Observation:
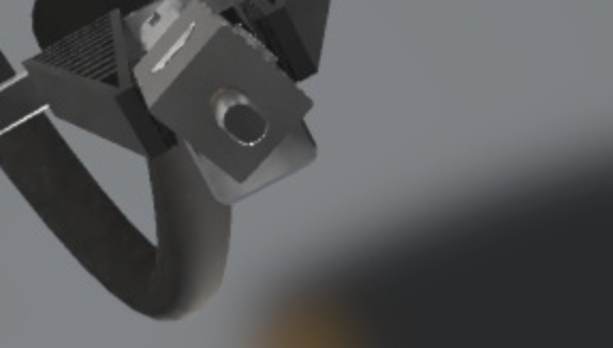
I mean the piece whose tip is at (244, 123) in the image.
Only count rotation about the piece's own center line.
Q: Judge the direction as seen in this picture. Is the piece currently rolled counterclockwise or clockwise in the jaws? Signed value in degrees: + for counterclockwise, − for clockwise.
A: 20.8

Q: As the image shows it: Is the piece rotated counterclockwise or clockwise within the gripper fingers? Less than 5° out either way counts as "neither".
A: Counterclockwise

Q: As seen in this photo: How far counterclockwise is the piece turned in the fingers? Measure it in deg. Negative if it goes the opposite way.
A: 20.8
